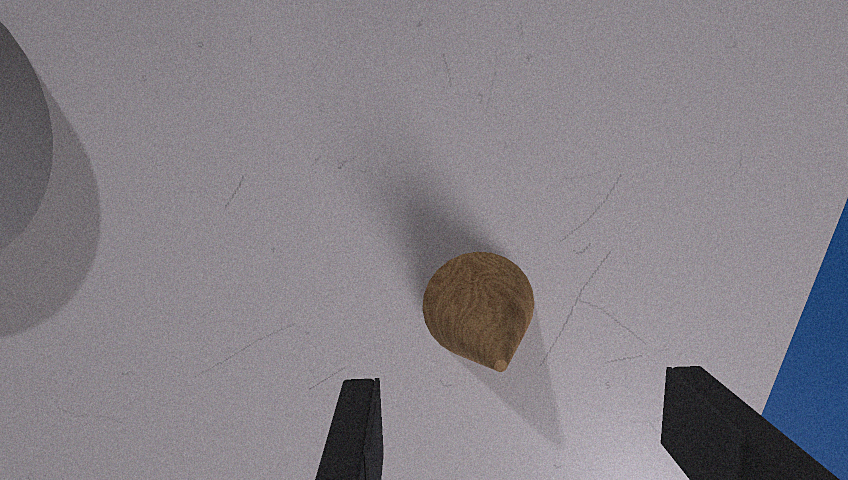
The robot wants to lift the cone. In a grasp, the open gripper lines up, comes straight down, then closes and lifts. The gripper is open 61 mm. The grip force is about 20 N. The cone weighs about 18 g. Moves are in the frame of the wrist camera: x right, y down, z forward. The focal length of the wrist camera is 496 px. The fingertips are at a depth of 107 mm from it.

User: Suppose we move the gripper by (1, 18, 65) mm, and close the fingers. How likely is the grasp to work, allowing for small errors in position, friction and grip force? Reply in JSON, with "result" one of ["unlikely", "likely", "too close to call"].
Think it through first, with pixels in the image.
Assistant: Open fingertips: (399, 402) and (574, 395)
Their height above the table: 31 mm
Way in: clear.
Between the pads: nothing. They close 3 mm to the side of it.
Answer: {"result": "unlikely"}

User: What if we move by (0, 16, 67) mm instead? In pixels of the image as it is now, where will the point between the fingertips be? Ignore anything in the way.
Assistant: (484, 389)

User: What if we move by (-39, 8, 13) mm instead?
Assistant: (349, 423)

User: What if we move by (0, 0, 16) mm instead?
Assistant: (510, 389)

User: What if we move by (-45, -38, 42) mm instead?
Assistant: (344, 235)
